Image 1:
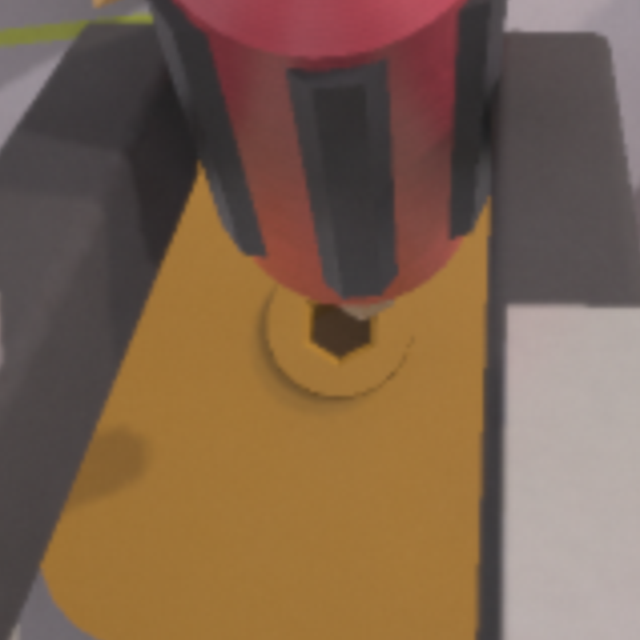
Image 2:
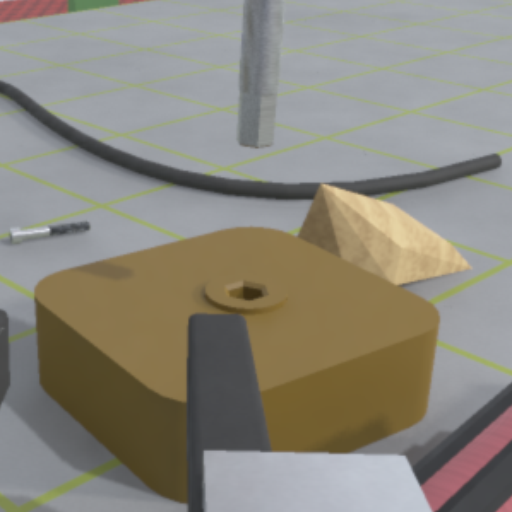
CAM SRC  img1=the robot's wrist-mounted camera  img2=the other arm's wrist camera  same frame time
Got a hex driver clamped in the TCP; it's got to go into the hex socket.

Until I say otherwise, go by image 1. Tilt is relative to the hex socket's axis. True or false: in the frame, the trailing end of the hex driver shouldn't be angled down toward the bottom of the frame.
False
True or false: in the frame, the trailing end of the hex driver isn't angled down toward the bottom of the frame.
True
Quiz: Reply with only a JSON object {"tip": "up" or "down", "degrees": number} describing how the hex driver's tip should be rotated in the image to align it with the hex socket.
{"tip": "up", "degrees": 2}
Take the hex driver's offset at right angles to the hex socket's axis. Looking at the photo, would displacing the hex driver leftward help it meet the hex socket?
Yes
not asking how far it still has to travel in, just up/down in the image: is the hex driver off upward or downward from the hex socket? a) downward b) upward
a
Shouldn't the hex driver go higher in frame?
Yes
